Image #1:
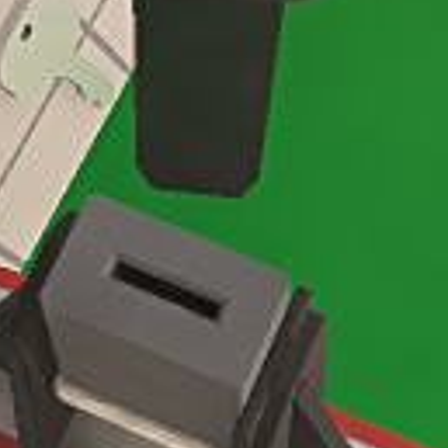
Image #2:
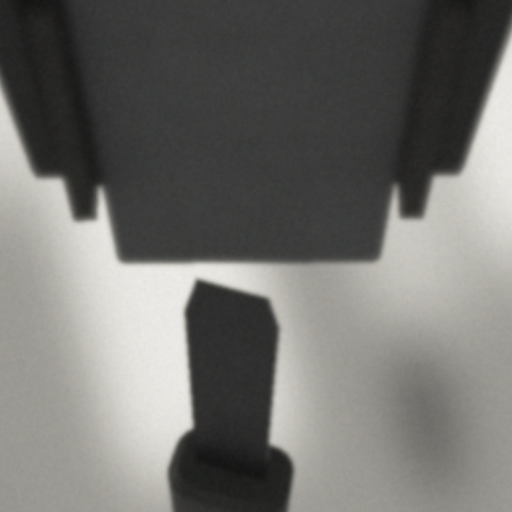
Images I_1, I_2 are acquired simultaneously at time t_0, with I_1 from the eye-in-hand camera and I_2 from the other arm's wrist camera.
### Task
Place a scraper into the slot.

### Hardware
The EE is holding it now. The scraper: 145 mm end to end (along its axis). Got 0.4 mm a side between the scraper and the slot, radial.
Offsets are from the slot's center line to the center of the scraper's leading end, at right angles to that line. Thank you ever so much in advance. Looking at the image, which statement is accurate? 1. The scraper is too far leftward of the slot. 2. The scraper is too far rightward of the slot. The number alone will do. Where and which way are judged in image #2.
1
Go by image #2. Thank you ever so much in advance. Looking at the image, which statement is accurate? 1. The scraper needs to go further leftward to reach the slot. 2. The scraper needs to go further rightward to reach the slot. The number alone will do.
2
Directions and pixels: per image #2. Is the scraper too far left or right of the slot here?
left
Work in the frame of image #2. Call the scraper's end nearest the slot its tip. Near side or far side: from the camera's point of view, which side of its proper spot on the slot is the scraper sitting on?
Far side
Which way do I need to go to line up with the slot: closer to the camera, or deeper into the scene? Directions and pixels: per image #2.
Closer to the camera.
